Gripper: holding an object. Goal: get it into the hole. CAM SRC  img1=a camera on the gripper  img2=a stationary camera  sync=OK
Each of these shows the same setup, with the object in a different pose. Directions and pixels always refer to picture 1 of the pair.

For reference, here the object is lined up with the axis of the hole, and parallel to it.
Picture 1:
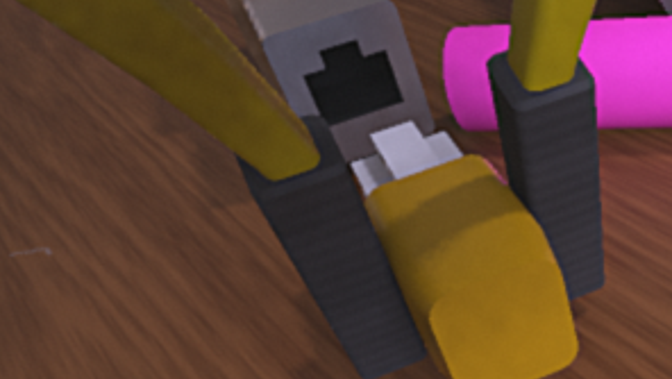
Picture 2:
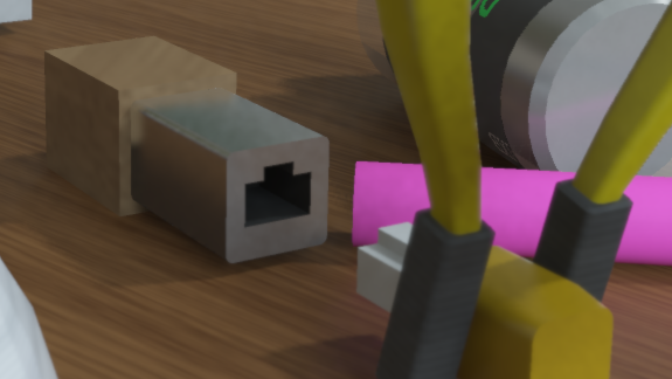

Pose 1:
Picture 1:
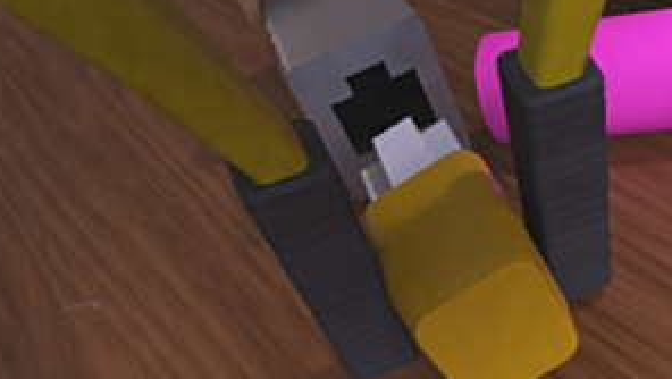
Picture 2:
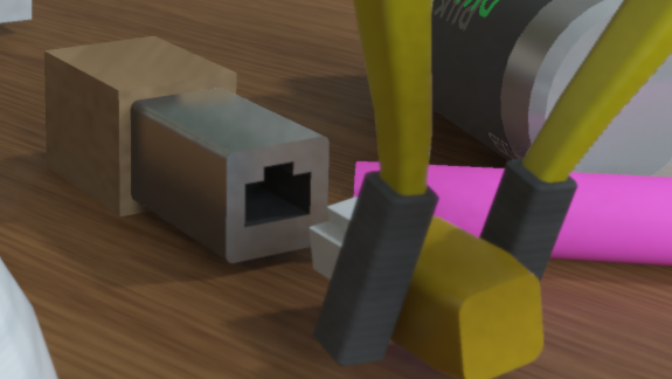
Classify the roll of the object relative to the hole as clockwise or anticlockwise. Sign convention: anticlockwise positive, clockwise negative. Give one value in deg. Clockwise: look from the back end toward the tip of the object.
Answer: 8
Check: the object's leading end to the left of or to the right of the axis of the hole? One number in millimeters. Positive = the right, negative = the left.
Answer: 0.1
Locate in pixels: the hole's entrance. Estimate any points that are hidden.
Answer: x=385, y=113
